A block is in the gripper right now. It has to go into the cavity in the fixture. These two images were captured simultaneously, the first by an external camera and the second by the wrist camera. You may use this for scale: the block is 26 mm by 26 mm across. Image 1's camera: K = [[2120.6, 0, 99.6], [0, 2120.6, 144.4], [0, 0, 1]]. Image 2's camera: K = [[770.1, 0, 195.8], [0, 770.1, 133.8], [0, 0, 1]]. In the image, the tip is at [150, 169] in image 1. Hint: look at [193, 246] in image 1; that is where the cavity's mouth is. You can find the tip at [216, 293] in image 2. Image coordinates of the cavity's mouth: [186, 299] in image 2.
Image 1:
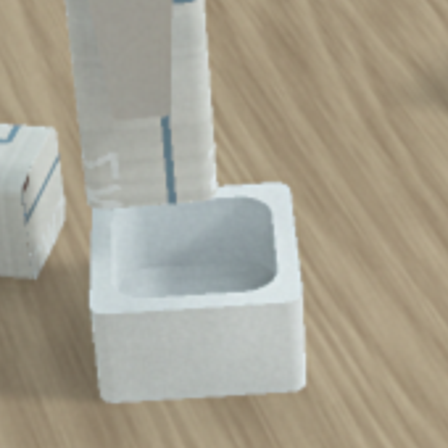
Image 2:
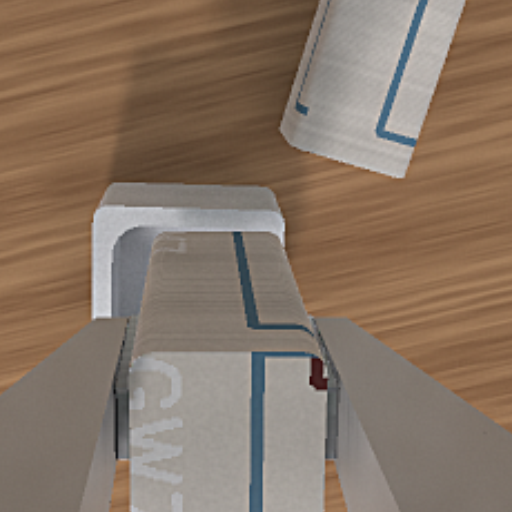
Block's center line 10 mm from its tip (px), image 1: [146, 128]
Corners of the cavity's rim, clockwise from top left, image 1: [112, 205], [270, 194], [280, 289], [111, 300]
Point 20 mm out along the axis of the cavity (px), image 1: [186, 164]
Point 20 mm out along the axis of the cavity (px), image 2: [184, 338]
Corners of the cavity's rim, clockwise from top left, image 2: [112, 224], [265, 229], [258, 372], [110, 367]
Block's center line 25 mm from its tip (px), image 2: [220, 348]
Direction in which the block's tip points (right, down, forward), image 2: [0.00, -0.17, 0.99]
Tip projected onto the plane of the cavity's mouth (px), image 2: [215, 268]
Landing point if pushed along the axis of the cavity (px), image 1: [155, 231]
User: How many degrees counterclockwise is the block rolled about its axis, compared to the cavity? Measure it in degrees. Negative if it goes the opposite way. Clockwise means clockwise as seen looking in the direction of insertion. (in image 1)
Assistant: +1.7
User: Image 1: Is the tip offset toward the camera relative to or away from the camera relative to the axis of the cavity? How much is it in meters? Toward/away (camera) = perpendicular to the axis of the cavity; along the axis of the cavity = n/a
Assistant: 0.006 m away
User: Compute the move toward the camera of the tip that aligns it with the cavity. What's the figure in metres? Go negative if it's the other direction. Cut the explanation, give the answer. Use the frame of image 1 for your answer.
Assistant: +0.006
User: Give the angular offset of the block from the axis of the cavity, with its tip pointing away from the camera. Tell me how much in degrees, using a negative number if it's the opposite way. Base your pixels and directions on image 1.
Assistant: -0.3
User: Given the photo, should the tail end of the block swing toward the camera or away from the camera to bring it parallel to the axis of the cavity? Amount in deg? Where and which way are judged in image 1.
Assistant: 0.3° toward
